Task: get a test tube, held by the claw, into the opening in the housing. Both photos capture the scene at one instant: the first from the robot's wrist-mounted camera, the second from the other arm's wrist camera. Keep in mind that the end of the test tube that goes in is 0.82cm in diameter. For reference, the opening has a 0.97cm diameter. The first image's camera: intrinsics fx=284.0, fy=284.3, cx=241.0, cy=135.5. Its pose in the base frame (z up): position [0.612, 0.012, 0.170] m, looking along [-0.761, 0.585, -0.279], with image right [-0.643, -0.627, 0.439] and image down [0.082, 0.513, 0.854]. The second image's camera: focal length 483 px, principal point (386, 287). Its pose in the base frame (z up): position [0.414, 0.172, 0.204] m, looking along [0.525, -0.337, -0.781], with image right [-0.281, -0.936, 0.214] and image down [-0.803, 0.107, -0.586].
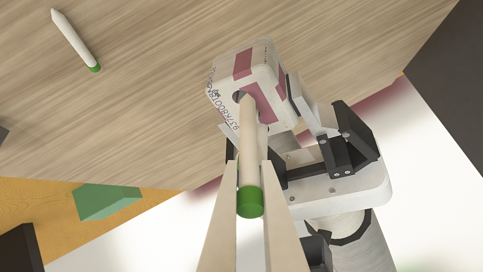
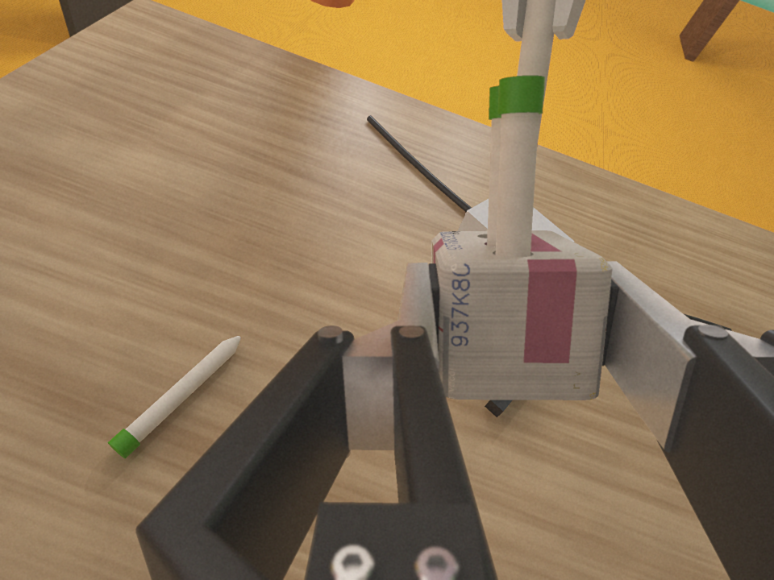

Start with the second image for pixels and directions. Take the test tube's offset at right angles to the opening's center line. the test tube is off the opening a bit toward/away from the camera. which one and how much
away, 3.3 mm
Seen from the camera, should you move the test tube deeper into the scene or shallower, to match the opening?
Shallower
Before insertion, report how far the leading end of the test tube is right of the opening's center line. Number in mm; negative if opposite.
+4.9
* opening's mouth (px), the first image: (240, 97)
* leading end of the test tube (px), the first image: (247, 94)
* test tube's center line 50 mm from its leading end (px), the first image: (249, 166)
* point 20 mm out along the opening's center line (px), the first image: (237, 121)
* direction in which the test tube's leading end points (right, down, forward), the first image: [0.00, -0.67, 0.74]
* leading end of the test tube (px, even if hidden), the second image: (511, 222)
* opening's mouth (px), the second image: (494, 236)
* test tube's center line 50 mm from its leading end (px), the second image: (537, 39)
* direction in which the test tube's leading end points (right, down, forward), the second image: [-0.07, 0.96, 0.26]
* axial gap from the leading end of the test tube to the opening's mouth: 3.6 mm
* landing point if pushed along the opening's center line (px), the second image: (510, 234)
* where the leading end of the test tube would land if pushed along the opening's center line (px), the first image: (247, 90)
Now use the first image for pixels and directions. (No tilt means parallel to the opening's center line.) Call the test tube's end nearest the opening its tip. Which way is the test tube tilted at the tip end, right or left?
Left
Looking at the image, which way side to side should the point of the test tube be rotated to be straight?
Right
